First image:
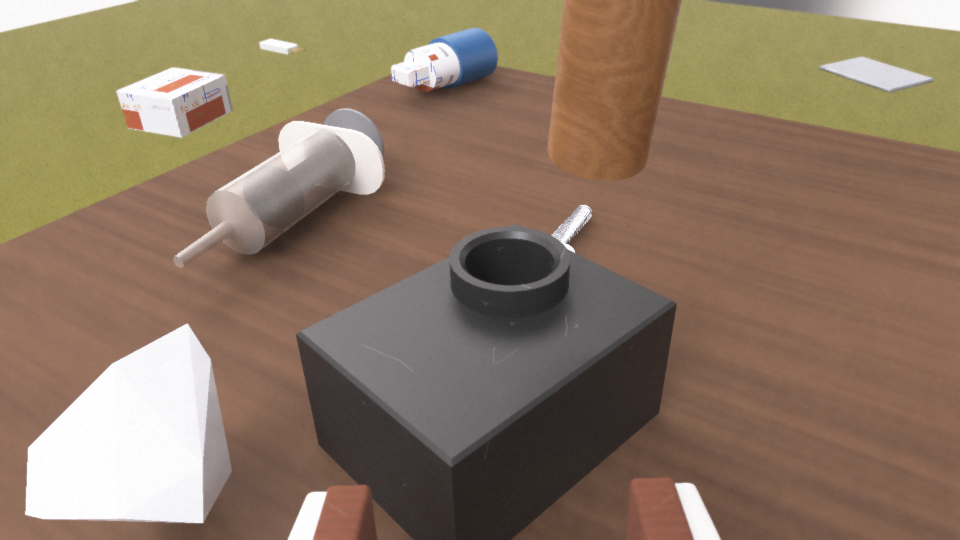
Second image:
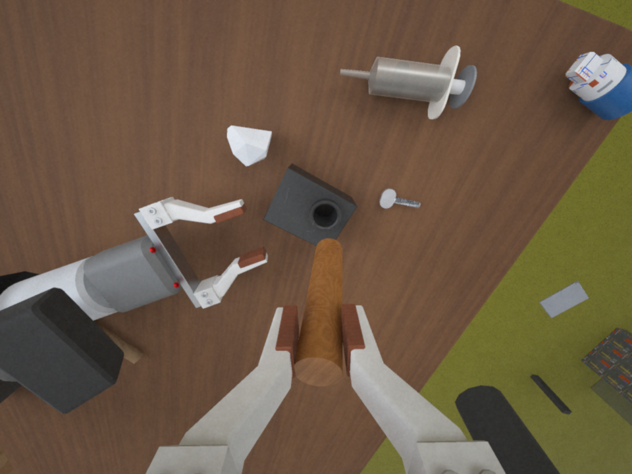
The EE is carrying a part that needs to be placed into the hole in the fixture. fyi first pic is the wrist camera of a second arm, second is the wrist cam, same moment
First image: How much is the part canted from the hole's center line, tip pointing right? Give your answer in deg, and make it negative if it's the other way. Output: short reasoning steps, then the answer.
Tip at [597, 153]
20 mm back along its center line: [613, 55]
If it were straight, that would be at [604, 50]
The difference has a component of 7.7 px right
At about 5.7 px/mm, that's 7.7 / 5.7 = 1.4 mm
Its rear end leans asin(1.4 / 20) = 4° that way, so its tip points left
Answer: -4
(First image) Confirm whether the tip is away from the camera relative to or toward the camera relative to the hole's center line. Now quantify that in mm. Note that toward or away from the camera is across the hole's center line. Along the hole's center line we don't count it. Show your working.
The first image: tip at [597, 153], hole at [509, 256]
The second image: tip at [329, 249], hole at [325, 216]
Let g be the gap along the axis, d the offset away from the first image's camera, and s the offset to the right in the first image
s ≈ 17.0 mm
In the first image it looks 20.0 mm out along the axis: 0.84 g + 0.53 d - 0.03 s = 20.0
In the second image it looks 0.1 mm across the axis (right is positive): 1.0 d + 0.09 s = 0.1
Solving: g = 25.3 mm, d = -1.4 mm
Answer: 1.4 mm toward
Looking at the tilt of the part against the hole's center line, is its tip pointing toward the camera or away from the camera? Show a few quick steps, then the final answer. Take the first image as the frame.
If it were straight, the part would be seen about 66° from end-on
It's seen about 60° from end-on
Its rear end leans 66 - 60 = 6° toward the camera, so its tip points away from the camera
Answer: Away
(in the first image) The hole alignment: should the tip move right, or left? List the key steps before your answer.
Tip at [597, 153], hole at [509, 256]
Gap along the axis ≈ 25.4 mm
Pushed straight in, it lands at [588, 263]
Its miss has a component of 79.2 px right
Scale that way ≈ 4.66 px/mm
Offset = 79.2 / 4.66 = 17.0 mm
Answer: Left
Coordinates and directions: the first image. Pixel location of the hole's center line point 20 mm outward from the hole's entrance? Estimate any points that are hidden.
[509, 172]
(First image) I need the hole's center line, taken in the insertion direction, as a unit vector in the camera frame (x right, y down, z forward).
[0.01, 0.84, 0.55]
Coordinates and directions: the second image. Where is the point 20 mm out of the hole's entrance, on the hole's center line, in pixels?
[326, 225]
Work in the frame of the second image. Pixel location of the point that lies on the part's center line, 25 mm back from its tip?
[327, 270]
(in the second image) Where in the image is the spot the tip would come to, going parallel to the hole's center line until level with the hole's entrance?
[327, 235]
